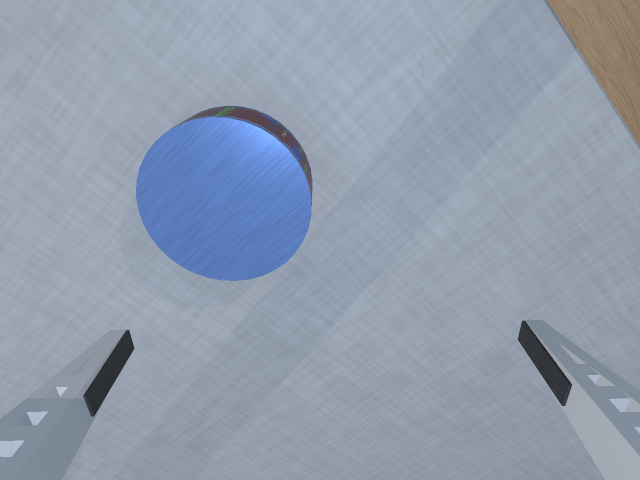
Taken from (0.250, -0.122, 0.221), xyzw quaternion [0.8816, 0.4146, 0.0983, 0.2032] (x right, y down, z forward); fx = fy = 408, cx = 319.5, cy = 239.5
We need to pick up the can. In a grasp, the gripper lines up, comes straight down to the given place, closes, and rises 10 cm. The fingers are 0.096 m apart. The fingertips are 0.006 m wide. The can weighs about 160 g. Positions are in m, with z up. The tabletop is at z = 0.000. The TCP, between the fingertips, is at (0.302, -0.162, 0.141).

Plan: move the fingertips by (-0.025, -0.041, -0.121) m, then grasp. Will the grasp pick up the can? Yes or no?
Yes

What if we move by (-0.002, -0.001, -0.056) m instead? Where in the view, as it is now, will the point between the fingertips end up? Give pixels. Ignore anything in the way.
(317, 234)

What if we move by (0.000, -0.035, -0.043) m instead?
(249, 307)
